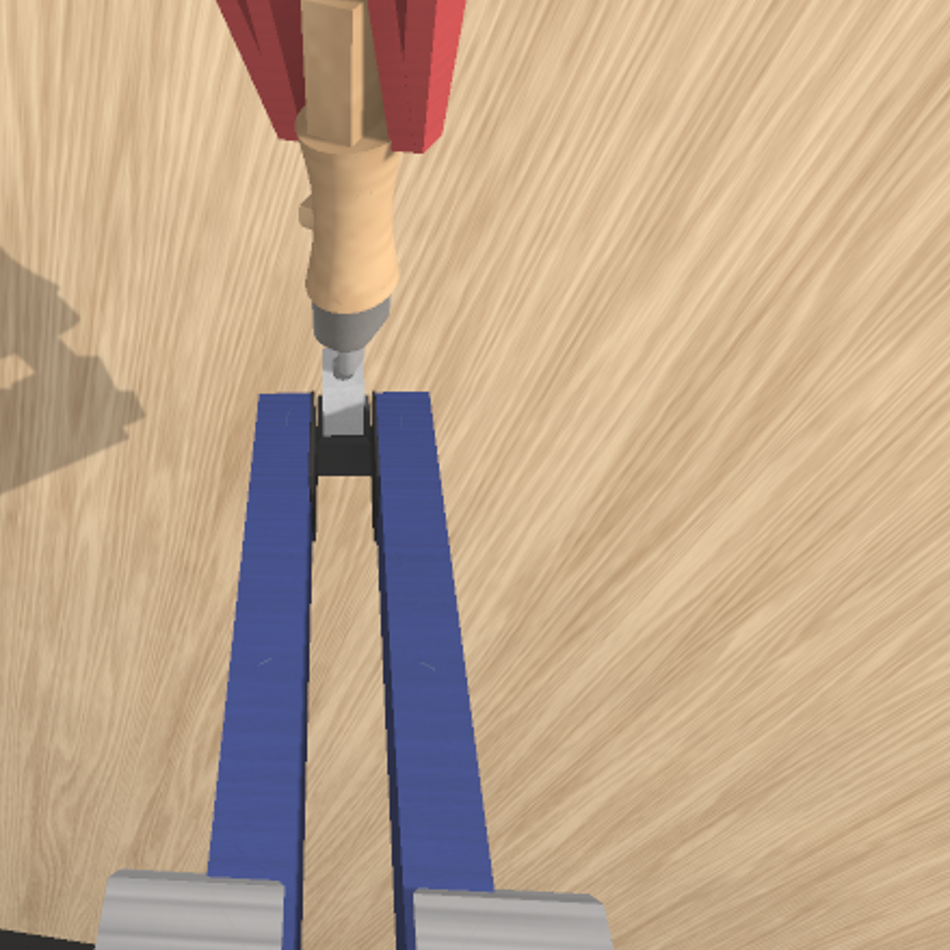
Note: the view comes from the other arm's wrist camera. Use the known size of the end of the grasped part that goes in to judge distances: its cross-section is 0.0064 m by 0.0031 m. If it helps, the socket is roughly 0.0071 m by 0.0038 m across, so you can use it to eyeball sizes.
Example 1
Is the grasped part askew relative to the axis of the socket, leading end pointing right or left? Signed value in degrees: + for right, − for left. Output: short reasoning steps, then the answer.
Leading end at [351, 363]
50 mm back along its center line: [353, 115]
If it were straight, that would be at [351, 86]
The difference has a component of 1.3 px right
At about 7.53 px/mm, that's 1.3 / 7.53 = 0.2 mm
Its tail end leans asin(0.2 / 50) = 0° that way
=> 0
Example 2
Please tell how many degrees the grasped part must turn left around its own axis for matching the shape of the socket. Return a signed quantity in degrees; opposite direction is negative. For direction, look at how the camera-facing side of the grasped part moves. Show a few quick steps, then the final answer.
Across its leading end, its midline runs from [344, 360] to [358, 366]
Matched to the socket, that would run from [343, 363] to [359, 363]
So it's rolled about 31° left
=> -31
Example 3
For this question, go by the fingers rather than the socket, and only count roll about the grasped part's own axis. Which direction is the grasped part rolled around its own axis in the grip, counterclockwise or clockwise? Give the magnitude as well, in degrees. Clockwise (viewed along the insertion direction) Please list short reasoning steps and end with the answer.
Across its leading end, its midline runs from [344, 360] to [358, 366]
Square in the fingers, that would run from [344, 360] to [358, 366]
So it's rolled about 0°
=> 0°
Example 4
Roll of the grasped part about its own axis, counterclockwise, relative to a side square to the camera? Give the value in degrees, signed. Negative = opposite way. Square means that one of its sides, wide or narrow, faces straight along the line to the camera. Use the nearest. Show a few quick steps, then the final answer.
Across its leading end, its midline runs from [344, 360] to [358, 366]
Square to the camera, that would run from [343, 363] to [359, 363]
So it's rolled about 30° clockwise
=> -30
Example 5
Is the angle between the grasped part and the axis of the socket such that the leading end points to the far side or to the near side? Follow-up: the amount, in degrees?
far side, 10°
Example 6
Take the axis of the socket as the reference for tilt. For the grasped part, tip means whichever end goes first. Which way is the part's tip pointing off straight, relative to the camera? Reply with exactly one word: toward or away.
away
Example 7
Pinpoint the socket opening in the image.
[343, 367]
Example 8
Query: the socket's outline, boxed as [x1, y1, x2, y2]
[332, 355, 353, 379]
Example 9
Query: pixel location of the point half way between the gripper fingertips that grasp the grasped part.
[356, 137]
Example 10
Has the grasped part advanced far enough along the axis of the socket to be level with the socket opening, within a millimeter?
yes
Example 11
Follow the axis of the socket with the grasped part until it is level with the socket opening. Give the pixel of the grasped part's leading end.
[351, 366]
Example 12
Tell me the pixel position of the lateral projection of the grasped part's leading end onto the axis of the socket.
[342, 364]
